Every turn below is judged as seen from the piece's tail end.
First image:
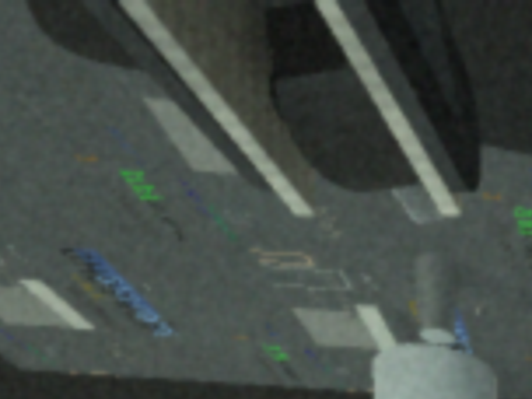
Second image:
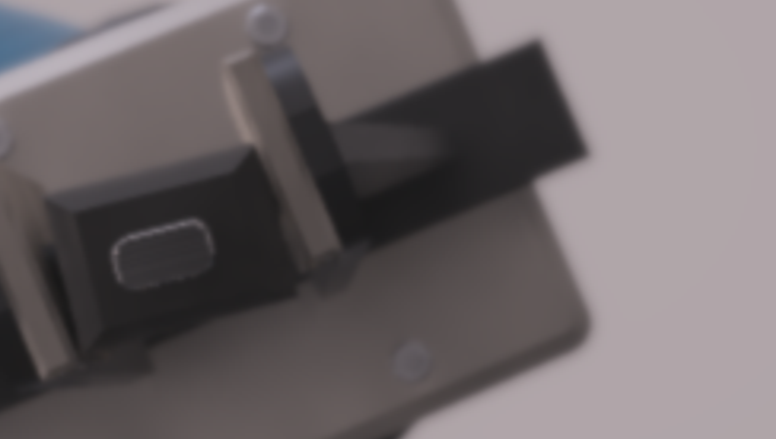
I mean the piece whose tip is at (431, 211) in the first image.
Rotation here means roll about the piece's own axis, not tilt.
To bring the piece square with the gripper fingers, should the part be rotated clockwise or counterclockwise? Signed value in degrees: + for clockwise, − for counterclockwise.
9
